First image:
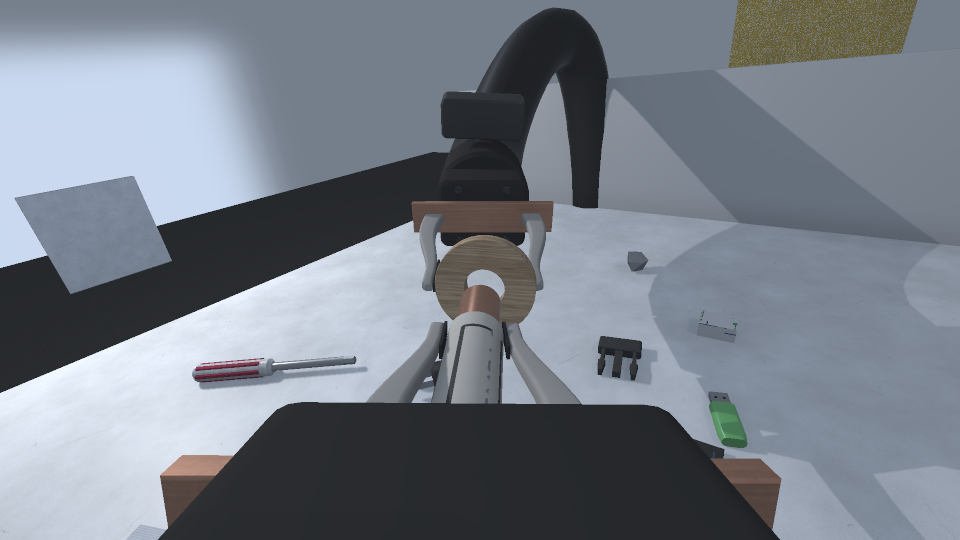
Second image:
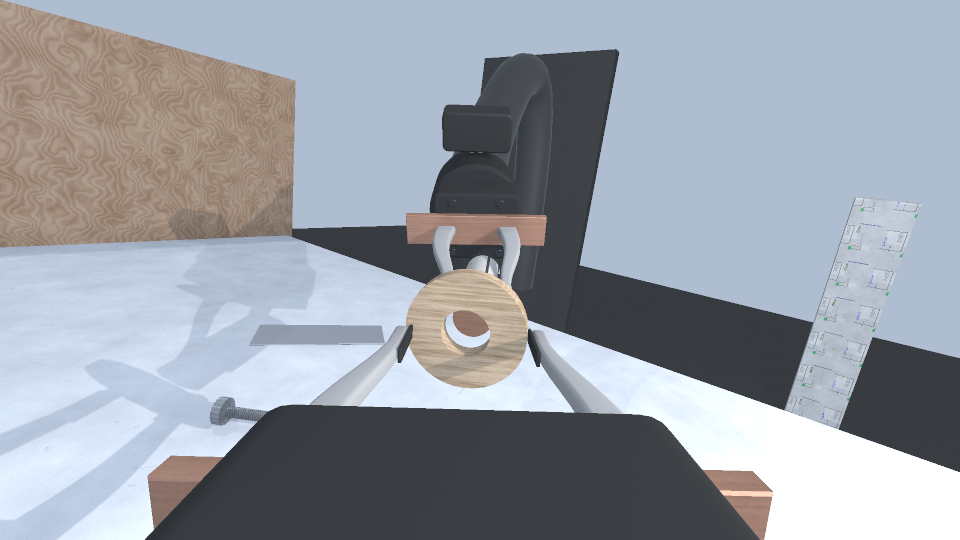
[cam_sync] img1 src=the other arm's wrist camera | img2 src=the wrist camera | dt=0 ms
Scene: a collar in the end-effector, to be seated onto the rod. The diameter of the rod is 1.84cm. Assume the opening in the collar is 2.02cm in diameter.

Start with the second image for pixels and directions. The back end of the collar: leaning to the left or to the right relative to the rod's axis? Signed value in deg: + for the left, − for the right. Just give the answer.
5
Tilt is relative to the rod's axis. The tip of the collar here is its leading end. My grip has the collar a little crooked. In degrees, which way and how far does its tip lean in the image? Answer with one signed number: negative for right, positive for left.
-5°
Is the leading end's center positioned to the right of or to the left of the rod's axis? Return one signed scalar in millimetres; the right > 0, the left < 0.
-1.0
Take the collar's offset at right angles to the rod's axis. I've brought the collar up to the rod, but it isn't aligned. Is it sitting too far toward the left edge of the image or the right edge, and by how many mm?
The left edge, 1.0 mm
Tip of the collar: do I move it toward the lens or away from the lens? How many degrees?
Away from the lens, 5°
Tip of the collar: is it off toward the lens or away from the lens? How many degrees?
Toward the lens, 5°
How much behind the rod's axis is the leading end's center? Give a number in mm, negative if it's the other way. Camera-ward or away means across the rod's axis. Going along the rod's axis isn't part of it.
-0.4
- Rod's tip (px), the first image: [480, 302]
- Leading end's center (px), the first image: [484, 289]
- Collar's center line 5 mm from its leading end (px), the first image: [485, 284]
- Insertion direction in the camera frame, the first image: [-0.07, 0.43, -0.90]
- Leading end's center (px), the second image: [468, 325]
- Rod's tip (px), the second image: [473, 317]
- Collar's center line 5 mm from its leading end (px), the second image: [466, 330]
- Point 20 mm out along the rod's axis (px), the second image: [469, 334]
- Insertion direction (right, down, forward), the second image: [0.05, -0.22, 0.97]
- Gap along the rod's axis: 12.1 mm
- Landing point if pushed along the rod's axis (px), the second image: [471, 316]
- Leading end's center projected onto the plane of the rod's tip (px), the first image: [482, 301]
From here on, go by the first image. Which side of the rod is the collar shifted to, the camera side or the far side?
The camera side, 0.7 mm.
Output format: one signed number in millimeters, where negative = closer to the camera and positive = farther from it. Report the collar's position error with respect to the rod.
-0.7
